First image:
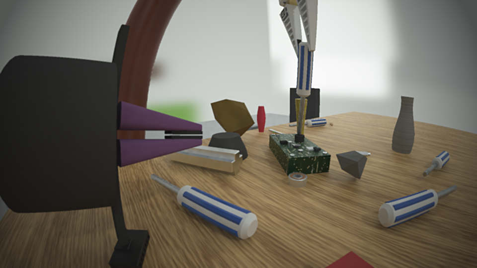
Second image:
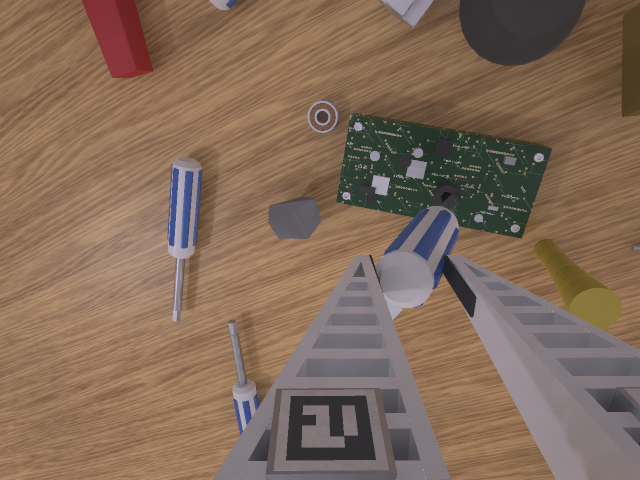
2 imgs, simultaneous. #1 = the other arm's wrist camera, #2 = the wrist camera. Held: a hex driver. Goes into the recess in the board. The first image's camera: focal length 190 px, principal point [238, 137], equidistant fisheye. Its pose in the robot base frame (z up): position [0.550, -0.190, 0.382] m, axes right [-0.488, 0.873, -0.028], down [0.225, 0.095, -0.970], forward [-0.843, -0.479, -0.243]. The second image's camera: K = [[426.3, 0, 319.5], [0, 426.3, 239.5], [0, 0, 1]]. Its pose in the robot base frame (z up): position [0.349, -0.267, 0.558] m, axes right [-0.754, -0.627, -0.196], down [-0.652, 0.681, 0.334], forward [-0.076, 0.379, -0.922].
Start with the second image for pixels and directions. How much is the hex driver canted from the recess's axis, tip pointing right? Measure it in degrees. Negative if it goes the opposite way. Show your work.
Tip at [453, 199]
50 mm back along its center line: [439, 221]
If it were straight, that would be at [464, 227]
The difference has a component of 24.9 px left
At about 2.35 px/mm, that's 24.9 / 2.35 = 10.6 mm
Its rear end leans asin(10.6 / 50) = 12° that way, so its tip points right
So: 12
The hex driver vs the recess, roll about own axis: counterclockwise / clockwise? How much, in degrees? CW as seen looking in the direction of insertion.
Counterclockwise, 2 deg
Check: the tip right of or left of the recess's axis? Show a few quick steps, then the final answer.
Tip at [453, 199], recess at [447, 197]
Gap along the axis ≈ 0.8 mm
Pushed straight in, it lands at [453, 199]
Its miss has a component of 6.2 px right
Scale that way ≈ 1.89 px/mm
Offset = 6.2 / 1.89 = 3.3 mm
So: Right
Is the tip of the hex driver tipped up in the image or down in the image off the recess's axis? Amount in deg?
Down, 2 deg
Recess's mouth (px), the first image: [299, 135]
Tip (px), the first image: [299, 134]
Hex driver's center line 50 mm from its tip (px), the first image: [302, 99]
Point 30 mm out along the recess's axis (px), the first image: [300, 113]
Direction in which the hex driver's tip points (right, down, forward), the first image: [0.02, 0.90, 0.44]
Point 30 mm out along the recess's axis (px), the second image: [452, 212]
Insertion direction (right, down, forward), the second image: [0.20, -0.33, 0.92]
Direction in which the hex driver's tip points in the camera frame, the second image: [0.40, -0.28, 0.87]
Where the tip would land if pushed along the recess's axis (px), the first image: [298, 134]
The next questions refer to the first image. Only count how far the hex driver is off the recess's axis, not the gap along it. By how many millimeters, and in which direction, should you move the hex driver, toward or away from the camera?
3.2 mm toward the camera
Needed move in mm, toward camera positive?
3.2 mm
